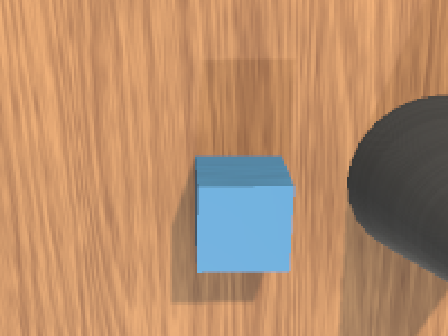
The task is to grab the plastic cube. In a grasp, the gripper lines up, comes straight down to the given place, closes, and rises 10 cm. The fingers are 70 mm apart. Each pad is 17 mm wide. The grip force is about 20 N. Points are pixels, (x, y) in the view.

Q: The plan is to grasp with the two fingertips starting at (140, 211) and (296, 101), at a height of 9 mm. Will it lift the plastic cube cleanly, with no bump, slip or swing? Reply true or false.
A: false
